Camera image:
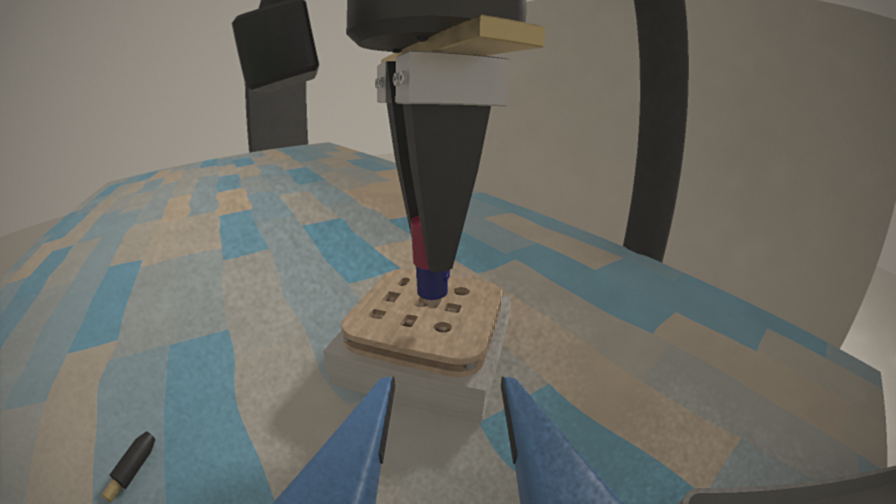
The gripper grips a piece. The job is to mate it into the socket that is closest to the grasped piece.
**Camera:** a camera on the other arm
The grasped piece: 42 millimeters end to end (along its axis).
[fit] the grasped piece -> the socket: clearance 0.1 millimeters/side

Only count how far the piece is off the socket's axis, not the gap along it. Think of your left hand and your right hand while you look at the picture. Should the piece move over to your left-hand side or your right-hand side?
It should move over to the right-hand side.
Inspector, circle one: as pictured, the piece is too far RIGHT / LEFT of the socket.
Left
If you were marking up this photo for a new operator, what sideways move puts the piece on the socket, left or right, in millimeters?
Right, 5 mm
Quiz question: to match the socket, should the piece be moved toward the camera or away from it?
Toward it
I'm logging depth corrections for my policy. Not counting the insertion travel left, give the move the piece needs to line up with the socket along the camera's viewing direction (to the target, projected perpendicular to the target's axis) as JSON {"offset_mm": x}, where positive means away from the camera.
{"offset_mm": -3}
